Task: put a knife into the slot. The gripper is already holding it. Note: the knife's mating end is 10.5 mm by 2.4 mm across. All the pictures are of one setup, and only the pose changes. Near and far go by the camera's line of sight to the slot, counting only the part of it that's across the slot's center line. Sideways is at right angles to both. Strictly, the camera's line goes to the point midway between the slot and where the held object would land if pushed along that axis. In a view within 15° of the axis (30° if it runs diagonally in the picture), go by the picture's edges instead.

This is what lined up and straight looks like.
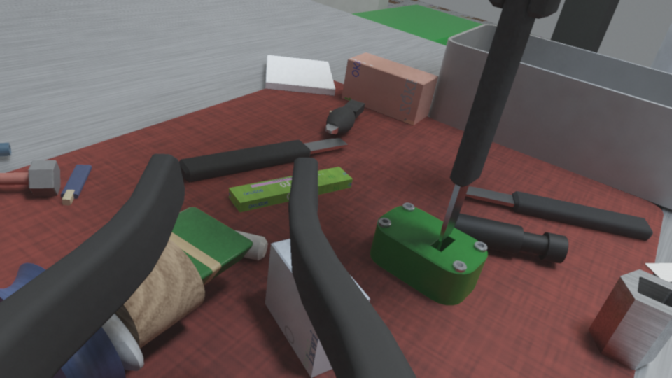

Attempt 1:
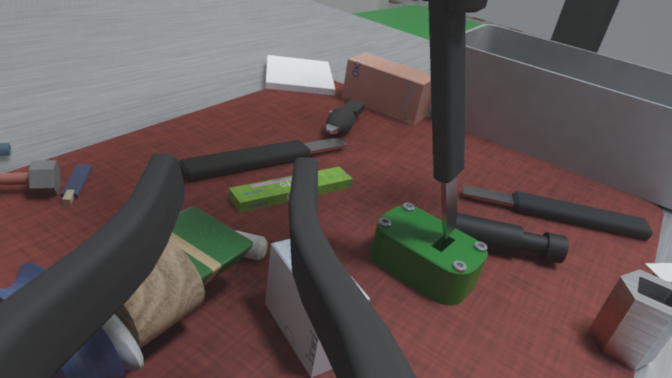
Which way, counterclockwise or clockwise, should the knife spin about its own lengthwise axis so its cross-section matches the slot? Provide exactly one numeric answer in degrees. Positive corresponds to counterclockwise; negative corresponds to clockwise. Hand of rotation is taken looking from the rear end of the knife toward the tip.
-3
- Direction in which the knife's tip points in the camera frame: [0.13, 0.85, 0.52]

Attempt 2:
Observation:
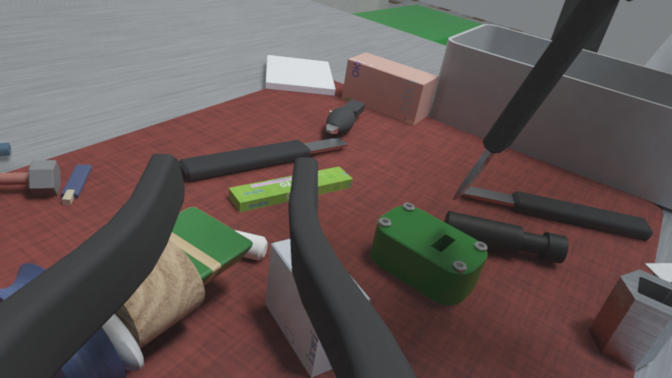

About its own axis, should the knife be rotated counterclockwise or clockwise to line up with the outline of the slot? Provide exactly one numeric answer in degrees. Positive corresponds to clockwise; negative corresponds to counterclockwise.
0
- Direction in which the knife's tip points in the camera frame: [-0.33, 0.69, 0.64]

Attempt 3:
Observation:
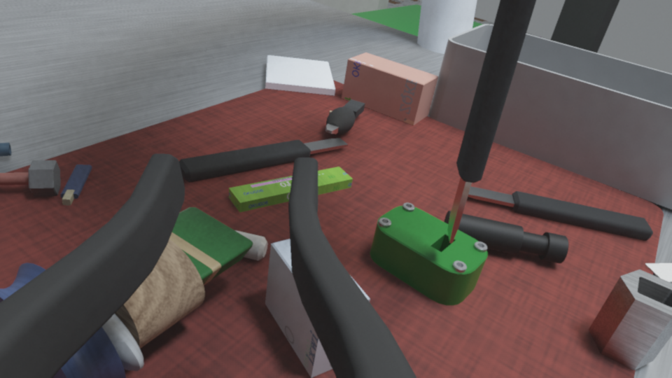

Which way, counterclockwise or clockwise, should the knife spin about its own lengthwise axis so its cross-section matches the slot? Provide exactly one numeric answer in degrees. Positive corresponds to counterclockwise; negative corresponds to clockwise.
-34
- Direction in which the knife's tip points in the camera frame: [-0.11, 0.85, 0.51]

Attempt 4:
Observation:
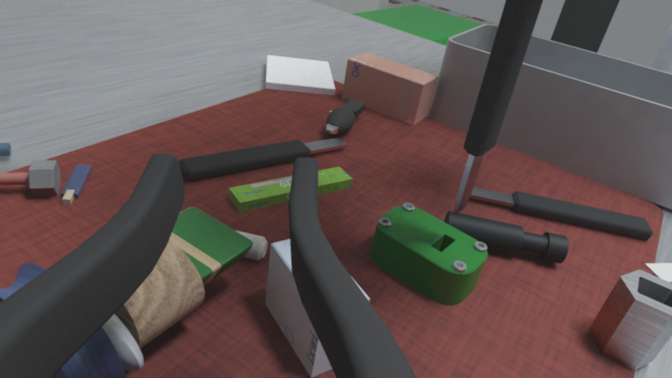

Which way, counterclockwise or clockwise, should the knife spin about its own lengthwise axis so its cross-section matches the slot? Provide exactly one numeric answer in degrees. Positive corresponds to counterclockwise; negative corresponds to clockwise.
0
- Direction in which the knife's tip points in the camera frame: [-0.11, 0.83, 0.55]

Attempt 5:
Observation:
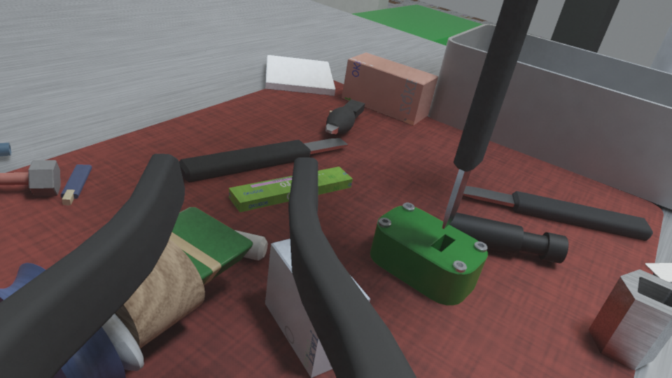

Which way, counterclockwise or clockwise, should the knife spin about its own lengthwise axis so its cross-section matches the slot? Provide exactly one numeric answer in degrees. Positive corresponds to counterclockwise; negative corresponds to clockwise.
-5
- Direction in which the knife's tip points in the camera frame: [-0.15, 0.84, 0.53]

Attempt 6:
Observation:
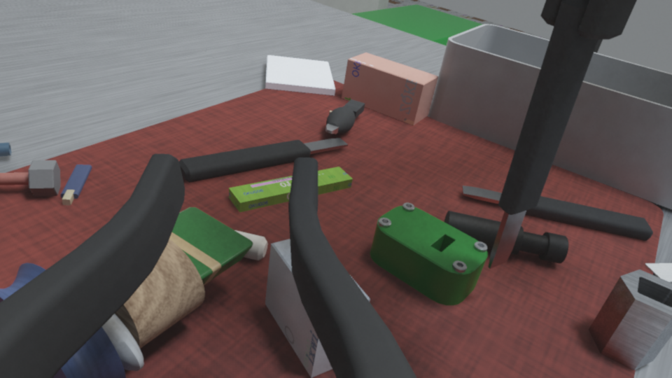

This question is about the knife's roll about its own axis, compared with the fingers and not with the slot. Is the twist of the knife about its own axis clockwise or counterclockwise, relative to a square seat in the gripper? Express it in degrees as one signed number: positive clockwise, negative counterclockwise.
0

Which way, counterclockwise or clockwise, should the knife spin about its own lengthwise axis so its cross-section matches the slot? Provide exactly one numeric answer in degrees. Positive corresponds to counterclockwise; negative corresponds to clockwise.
20
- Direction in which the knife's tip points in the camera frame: [-0.07, 0.82, 0.57]

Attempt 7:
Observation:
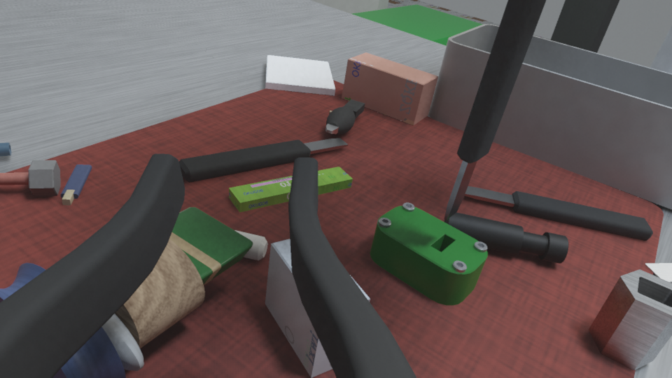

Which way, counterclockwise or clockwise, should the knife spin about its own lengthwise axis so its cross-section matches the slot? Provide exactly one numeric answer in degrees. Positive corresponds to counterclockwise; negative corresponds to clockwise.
0
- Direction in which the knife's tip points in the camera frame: [-0.15, 0.81, 0.56]
